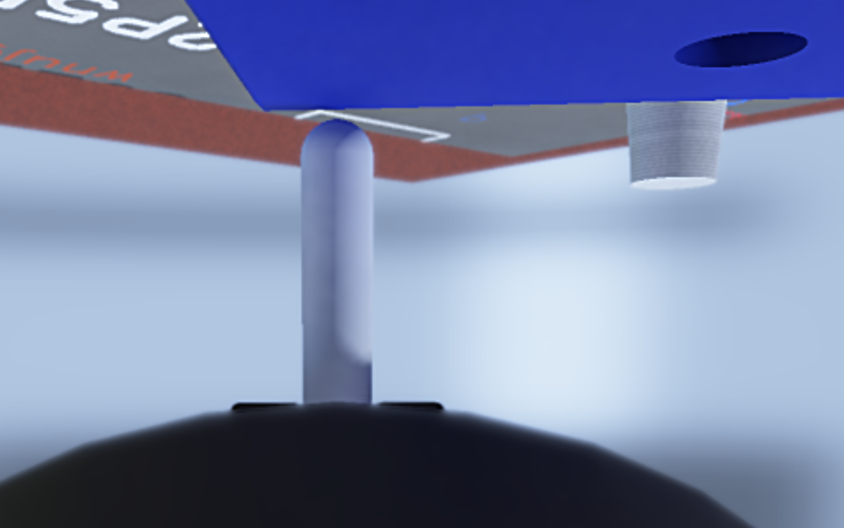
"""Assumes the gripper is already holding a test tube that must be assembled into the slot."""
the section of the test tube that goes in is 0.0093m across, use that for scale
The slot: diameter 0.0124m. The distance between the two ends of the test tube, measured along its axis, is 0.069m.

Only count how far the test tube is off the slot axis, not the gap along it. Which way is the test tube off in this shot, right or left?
It's off to the left.
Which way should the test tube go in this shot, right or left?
It should go right.
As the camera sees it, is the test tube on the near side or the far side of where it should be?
the far side
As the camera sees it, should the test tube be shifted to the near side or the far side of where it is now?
the near side
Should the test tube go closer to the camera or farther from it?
Closer
